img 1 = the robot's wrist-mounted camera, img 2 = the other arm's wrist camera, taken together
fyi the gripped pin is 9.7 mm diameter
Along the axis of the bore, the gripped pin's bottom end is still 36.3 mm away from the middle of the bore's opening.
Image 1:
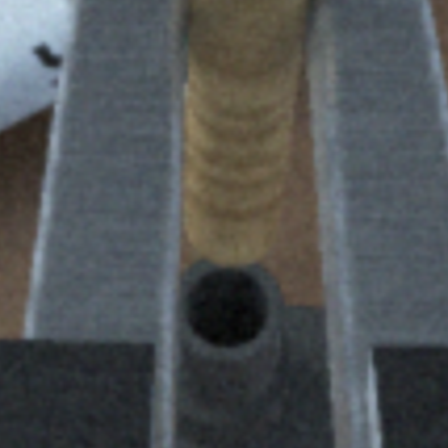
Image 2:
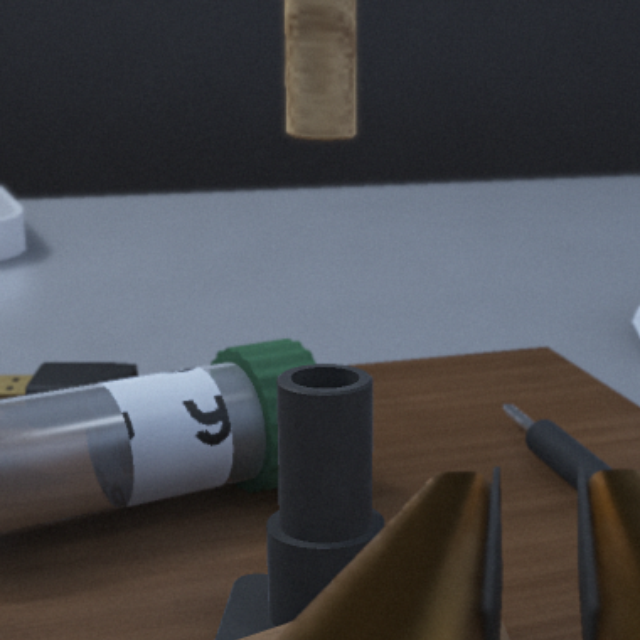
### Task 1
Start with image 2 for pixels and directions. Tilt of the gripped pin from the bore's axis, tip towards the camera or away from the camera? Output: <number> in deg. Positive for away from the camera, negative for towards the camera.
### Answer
-1
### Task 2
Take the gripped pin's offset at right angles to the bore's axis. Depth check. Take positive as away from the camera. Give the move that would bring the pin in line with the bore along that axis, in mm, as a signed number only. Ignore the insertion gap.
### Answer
+1.7
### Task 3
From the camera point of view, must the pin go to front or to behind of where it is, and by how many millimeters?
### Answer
To behind, 1.7 mm
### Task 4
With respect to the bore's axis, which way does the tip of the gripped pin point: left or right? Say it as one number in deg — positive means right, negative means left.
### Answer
0
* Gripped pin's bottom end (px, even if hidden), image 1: (232, 224)
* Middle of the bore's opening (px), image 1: (226, 307)
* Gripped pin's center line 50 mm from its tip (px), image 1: (246, 18)
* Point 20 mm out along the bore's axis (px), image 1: (230, 257)
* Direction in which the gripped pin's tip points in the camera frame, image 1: [-0.01, 0.47, 0.88]
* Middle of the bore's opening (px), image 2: (325, 377)
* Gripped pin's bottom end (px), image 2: (321, 135)
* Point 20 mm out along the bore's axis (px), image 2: (323, 247)
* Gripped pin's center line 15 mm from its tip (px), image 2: (320, 25)
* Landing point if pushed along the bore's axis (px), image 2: (323, 381)
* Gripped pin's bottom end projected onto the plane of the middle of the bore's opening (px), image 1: (225, 321)
